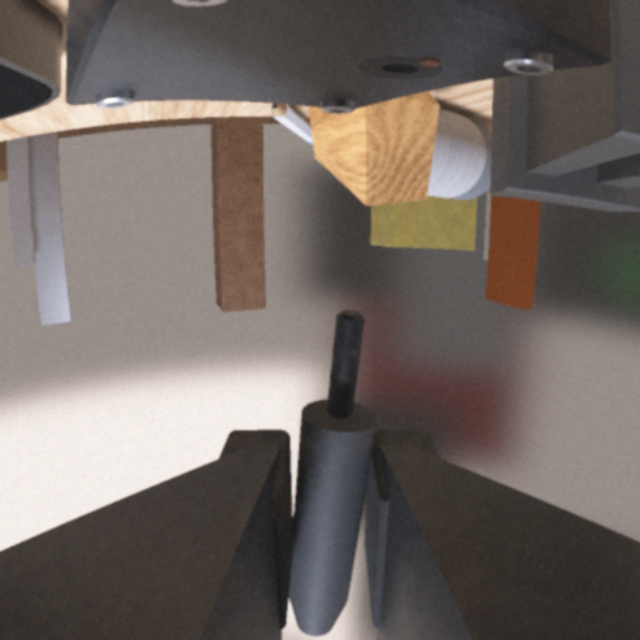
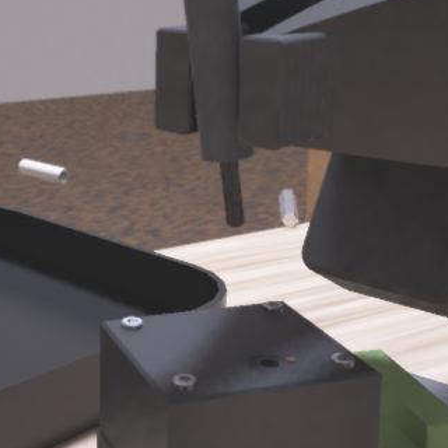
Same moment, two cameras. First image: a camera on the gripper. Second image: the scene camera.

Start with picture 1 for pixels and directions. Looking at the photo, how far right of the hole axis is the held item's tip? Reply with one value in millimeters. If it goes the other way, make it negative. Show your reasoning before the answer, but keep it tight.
Tip at (351, 312), hole at (400, 68)
Gap along the axis ≈ 28.8 mm
Pushed straight in, it lands at (353, 79)
Its miss has a component of 47.5 px left
Scale that way ≈ 9.15 px/mm
Offset = 47.5 / 9.15 = 5.2 mm
Answer: -5.2
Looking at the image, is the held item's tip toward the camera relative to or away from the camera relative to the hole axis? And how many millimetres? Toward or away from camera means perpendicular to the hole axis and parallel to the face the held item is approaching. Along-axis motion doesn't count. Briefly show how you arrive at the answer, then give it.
Picture 1: tip at (351, 312), hole at (400, 68)
Picture 2: tip at (235, 225), hole at (269, 363)
Let g be the gap along the axis, d the offset away from picture 1's camera, and s the offset to the right in picture 1
s ≈ -5.2 mm
In picture 1 it looks 29.2 mm out along the axis: 0.96 g + 0.27 d + 0.01 s = 29.2
In picture 2 it looks 25.4 mm out along the axis: 0.92 g - 0.35 d - 0.19 s = 25.4
Solving: g = 28.8 mm, d = 5.9 mm
Answer: Away, 5.9 mm
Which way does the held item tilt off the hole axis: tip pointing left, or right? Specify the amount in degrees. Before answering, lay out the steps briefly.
Tip at (351, 312)
50 mm back along its center line: (316, 607)
If it were straight, that would be at (343, 629)
The difference has a component of 29.4 px left
At about 6.0 px/mm, that's 29.4 / 6.0 = 4.9 mm
Its rear end leans asin(4.9 / 50) = 6° that way, so its tip points right
Answer: Right, 6 deg
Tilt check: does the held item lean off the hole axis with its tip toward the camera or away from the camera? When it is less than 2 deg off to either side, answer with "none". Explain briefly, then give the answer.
Tip at (351, 312)
50 mm back along its center line: (316, 607)
If it were straight, that would be at (343, 629)
The difference has a component of 18.0 px away from the camera
At about 3.94 px/mm, that's 18.0 / 3.94 = 4.6 mm
Its rear end leans asin(4.6 / 50) = 5° that way, so its tip points toward the camera
Answer: Toward
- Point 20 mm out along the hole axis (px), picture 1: (398, 244)
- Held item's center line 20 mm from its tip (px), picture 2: (224, 124)
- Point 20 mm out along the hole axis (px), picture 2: (272, 267)
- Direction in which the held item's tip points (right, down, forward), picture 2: [0.13, 0.98, 0.18]
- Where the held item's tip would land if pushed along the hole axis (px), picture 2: (232, 366)
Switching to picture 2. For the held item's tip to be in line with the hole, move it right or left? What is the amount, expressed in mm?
Right, 7.3 mm
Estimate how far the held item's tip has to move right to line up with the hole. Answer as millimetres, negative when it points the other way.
7.3
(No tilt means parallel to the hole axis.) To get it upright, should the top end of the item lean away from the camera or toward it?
away
